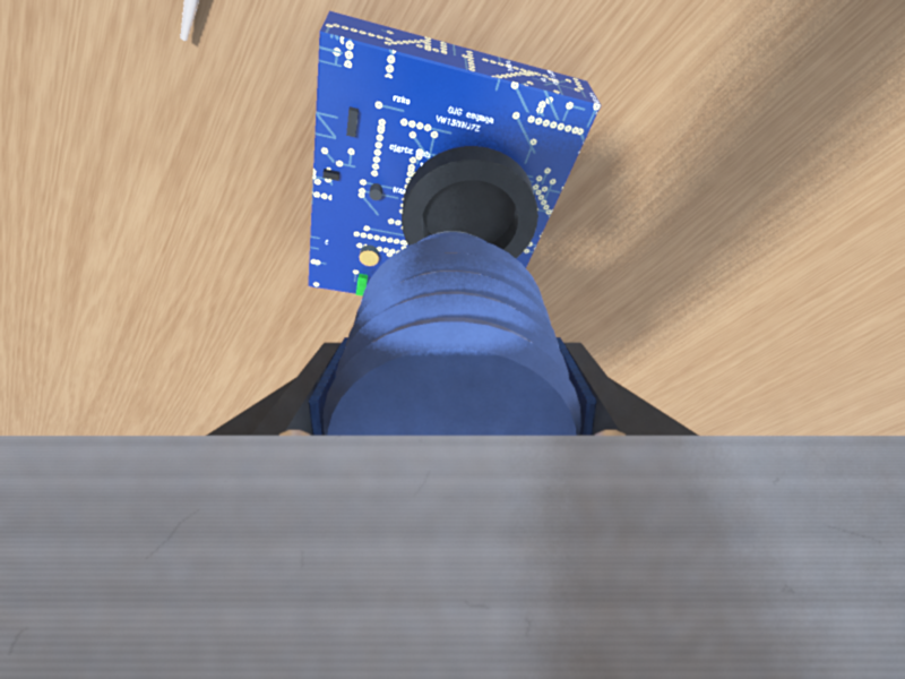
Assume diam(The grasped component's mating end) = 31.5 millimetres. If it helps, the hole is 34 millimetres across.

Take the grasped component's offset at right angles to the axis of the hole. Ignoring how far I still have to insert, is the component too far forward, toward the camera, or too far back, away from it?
It's too far forward.
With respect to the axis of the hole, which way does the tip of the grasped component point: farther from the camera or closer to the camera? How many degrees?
farther, 16°
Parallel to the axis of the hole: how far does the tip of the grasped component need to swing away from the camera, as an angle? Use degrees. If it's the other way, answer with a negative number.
-16
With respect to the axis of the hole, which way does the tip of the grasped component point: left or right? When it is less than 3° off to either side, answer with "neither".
neither
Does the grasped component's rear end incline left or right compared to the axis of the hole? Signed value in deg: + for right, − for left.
-1
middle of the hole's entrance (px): (469, 224)
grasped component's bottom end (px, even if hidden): (452, 278)
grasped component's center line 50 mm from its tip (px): (452, 370)
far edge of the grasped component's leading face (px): (455, 320)
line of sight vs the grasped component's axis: 24°
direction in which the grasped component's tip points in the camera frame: [0.00, -0.52, 0.85]
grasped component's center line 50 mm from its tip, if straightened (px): (458, 414)
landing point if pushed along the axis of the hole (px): (449, 224)
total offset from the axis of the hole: 7.1 mm
